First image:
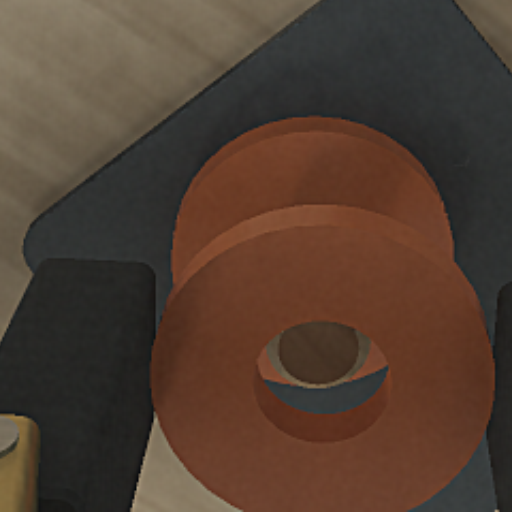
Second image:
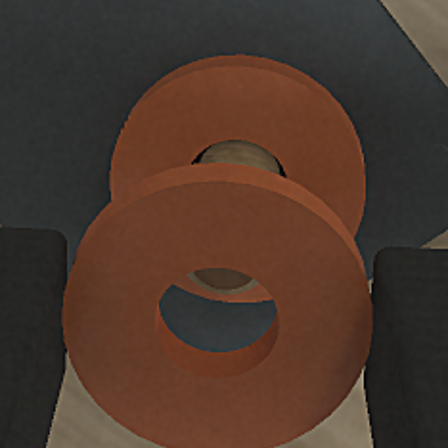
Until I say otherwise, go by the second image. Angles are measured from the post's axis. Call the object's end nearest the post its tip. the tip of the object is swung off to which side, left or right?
left
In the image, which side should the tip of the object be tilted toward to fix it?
Right
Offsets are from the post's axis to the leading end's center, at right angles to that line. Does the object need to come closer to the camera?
Yes.
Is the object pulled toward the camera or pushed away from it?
pushed
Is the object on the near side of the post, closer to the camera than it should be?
No
